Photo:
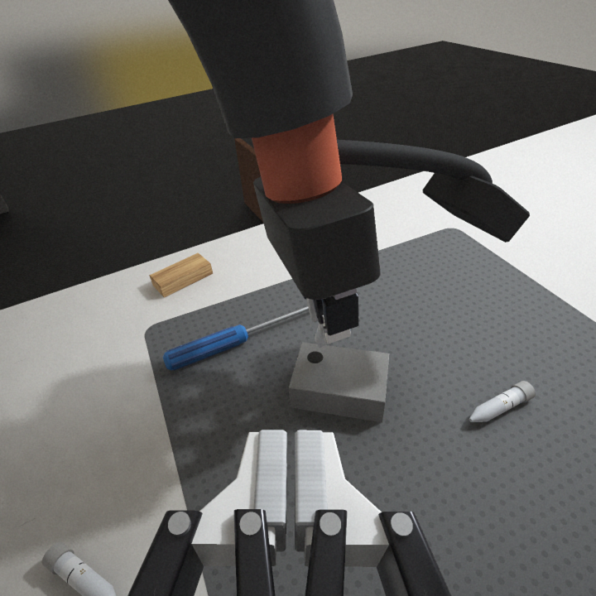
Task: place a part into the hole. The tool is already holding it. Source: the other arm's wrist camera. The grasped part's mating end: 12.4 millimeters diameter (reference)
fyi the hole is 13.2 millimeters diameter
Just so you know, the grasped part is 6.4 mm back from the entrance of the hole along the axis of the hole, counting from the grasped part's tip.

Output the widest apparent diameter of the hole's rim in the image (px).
16 px
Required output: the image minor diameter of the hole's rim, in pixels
12 px
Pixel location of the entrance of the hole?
(315, 357)
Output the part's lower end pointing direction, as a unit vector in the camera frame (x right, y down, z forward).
[-0.12, 0.59, 0.80]
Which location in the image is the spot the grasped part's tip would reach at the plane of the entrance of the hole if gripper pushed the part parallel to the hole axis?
(320, 351)
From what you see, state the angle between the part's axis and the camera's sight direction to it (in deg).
33°
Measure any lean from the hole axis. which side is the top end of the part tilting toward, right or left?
right
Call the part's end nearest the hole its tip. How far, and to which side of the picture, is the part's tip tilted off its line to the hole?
11° to the left
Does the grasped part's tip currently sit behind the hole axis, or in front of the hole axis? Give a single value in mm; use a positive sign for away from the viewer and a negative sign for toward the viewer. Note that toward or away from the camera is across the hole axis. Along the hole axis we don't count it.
6.7
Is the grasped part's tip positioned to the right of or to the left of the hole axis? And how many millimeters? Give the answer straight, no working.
Right, 4.2 mm
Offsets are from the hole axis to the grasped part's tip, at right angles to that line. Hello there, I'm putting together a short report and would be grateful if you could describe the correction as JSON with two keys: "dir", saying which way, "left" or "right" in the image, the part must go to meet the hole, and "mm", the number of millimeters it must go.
{"dir": "left", "mm": 4.2}
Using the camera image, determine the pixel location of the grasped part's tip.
(319, 345)
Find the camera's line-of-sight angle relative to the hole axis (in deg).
41°
